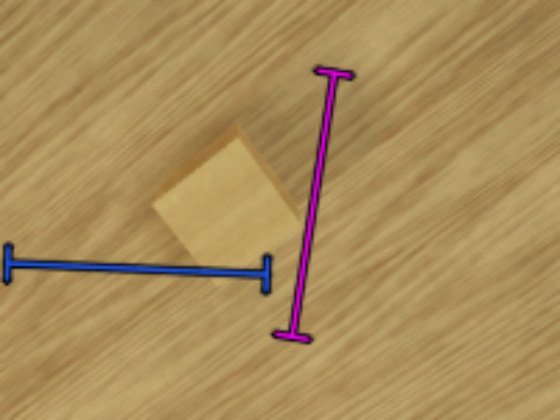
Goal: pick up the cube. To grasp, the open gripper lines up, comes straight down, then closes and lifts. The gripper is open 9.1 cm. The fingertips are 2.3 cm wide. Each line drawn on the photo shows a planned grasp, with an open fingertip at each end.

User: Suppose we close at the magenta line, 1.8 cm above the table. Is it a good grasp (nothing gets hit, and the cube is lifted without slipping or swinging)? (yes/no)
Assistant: no
